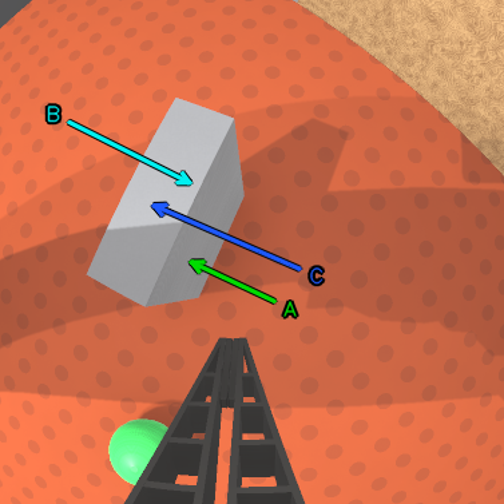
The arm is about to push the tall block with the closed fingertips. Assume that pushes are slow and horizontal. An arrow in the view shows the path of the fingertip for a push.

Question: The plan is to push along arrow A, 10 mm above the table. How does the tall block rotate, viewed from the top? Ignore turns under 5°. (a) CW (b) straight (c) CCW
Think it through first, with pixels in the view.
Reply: The push goes from (274, 301) to (191, 262).
In the view, it goes mostly left.
The center of mass is at (188, 223). Projected to the push's height, it's at (202, 236).
The push's line passes below the center of mass.
Pushing left, below the center of mass, turns it clockwise.
Answer: a
